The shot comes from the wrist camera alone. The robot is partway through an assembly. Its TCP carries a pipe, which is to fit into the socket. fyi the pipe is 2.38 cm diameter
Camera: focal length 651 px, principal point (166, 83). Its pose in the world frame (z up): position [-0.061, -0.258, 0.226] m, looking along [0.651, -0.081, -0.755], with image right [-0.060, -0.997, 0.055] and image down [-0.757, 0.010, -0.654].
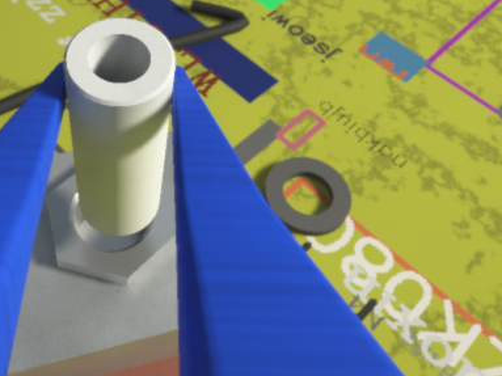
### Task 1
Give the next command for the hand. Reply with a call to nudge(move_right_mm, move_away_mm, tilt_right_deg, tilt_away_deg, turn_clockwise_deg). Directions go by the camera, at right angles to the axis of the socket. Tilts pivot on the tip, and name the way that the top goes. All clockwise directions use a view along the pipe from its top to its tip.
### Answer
nudge(-2.3, 5.0, 0, 5, 0)

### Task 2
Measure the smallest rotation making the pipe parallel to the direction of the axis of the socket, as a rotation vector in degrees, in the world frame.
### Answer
[0, 5, 0]

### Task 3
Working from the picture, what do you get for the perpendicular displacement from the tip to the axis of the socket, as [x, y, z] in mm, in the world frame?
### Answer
[5.0, 2.3, 0.0]

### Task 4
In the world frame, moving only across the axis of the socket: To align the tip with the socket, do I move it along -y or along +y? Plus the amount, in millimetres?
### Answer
2.3 mm +y

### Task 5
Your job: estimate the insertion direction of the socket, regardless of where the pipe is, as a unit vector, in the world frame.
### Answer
[0.00, 0.00, -1.00]
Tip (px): (119, 197)
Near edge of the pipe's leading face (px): (119, 235)
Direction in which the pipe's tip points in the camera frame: [-0.06, 0.59, 0.81]
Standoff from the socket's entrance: 17.7 mm
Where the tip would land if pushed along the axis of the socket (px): (119, 227)
